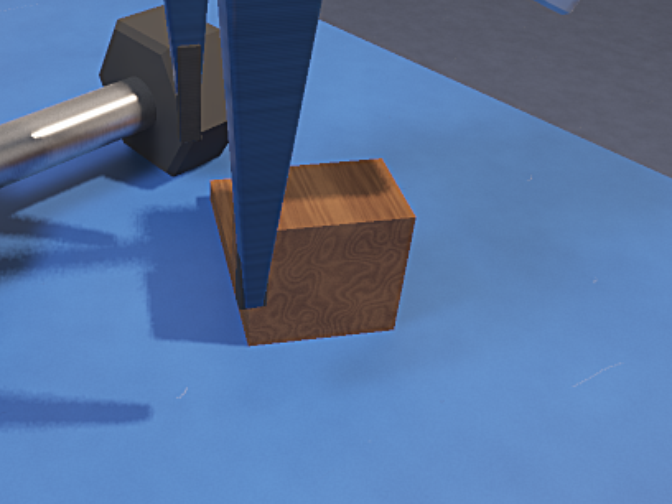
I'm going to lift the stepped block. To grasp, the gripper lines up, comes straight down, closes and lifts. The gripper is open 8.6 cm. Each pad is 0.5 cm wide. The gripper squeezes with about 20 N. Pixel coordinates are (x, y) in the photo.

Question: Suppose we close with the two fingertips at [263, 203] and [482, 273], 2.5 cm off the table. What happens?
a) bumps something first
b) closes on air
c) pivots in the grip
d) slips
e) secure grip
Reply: d
